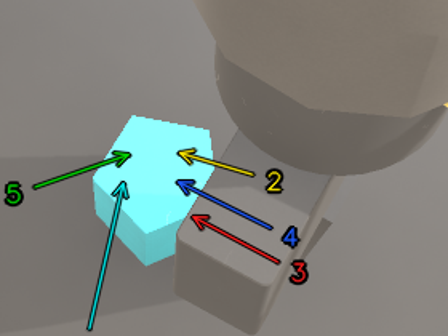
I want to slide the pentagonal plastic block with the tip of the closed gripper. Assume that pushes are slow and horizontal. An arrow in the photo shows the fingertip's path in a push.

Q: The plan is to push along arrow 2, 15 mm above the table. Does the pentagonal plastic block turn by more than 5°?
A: Yes
